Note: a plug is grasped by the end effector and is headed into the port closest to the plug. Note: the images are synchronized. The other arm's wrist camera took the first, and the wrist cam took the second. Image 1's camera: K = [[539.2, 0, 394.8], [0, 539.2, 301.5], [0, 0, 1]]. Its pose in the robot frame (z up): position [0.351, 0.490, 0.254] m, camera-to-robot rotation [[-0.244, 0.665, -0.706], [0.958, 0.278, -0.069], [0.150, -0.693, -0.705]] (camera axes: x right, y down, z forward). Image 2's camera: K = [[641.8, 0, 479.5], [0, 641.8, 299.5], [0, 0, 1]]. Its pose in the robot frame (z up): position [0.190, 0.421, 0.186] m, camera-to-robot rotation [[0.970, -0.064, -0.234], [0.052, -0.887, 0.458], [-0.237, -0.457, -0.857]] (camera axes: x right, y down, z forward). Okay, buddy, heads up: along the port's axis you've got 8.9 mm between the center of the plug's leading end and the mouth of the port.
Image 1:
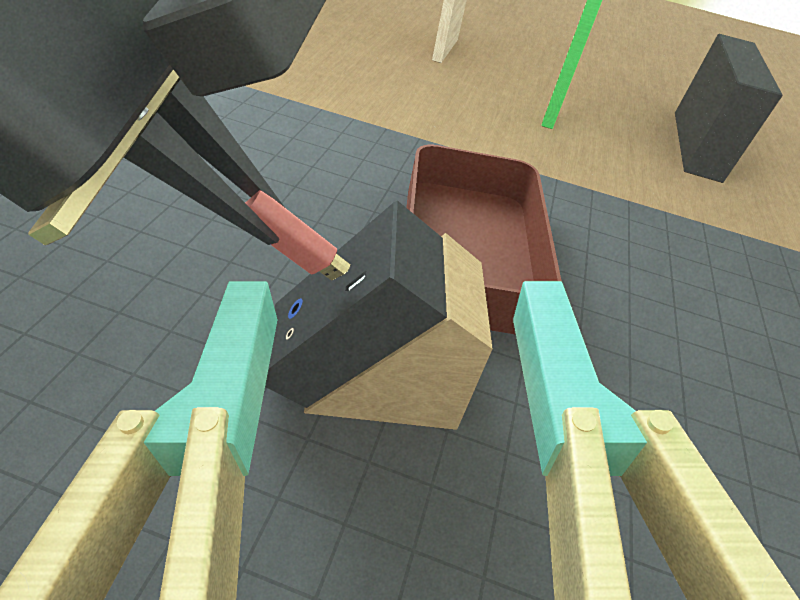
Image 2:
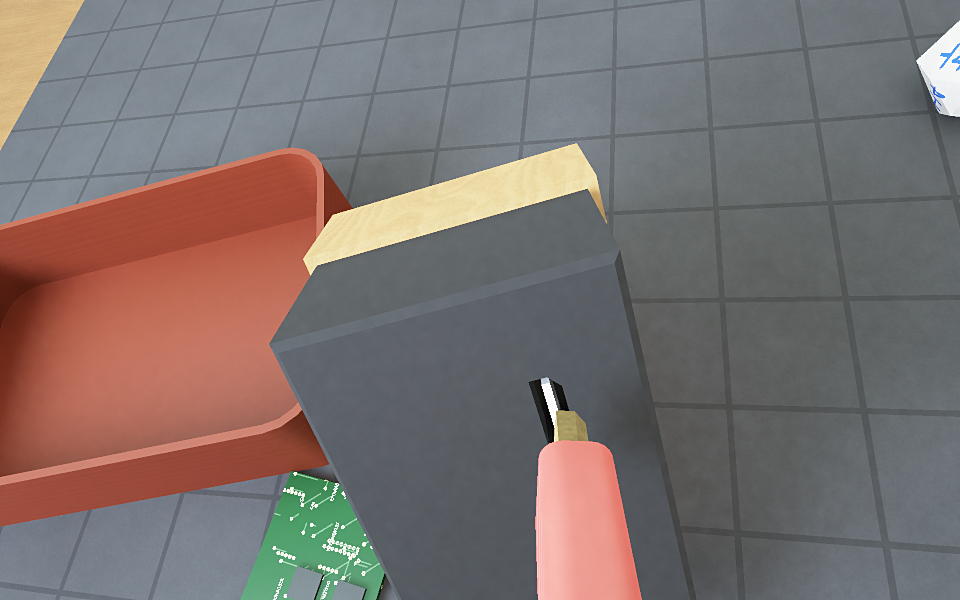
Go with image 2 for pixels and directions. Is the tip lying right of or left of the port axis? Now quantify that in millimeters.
right, 1.2 mm

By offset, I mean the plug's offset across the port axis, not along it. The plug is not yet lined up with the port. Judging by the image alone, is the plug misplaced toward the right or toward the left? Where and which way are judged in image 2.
Toward the right

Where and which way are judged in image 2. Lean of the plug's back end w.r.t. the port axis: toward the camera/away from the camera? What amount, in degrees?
toward, 1°

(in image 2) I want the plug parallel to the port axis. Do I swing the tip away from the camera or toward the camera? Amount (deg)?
toward, 1°

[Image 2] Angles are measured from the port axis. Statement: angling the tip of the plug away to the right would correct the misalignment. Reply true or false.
false

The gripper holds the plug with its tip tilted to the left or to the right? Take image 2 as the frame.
The tip is tilted to the right.

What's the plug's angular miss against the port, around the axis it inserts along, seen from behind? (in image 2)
17 degrees clockwise

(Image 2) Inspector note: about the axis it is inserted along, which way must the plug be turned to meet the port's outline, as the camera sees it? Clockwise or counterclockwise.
counterclockwise
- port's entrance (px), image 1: (355, 281)
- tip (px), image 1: (339, 273)
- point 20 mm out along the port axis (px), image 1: (320, 258)
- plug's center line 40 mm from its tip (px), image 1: (267, 218)
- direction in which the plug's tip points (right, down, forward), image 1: [0.71, 0.54, 0.45]
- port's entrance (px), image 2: (554, 414)
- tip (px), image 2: (568, 448)
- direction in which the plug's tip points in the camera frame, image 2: [0.06, -0.43, 0.90]
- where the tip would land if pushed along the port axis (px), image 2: (561, 413)
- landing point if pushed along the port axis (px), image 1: (354, 284)

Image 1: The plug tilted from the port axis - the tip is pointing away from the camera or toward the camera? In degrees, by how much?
toward, 1°
